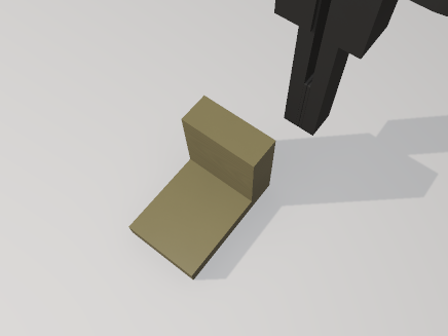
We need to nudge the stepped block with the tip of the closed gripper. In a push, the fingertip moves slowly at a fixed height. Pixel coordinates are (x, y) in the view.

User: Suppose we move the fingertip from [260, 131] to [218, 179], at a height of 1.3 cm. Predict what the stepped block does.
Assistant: It slides along with almost no turn.
